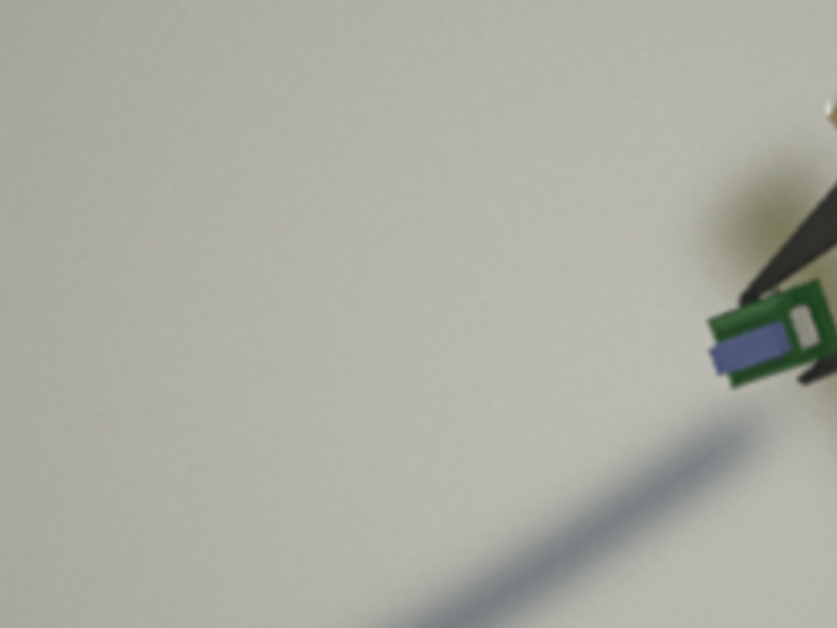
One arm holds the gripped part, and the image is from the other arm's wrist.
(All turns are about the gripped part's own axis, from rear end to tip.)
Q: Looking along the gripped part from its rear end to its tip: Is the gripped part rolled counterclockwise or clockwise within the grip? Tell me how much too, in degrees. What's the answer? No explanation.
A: 18.8° counterclockwise
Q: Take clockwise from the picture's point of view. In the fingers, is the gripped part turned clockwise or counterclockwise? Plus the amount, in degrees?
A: 18.8° clockwise
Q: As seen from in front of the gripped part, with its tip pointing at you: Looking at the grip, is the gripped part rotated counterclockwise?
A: no
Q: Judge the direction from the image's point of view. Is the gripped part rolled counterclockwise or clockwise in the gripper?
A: clockwise
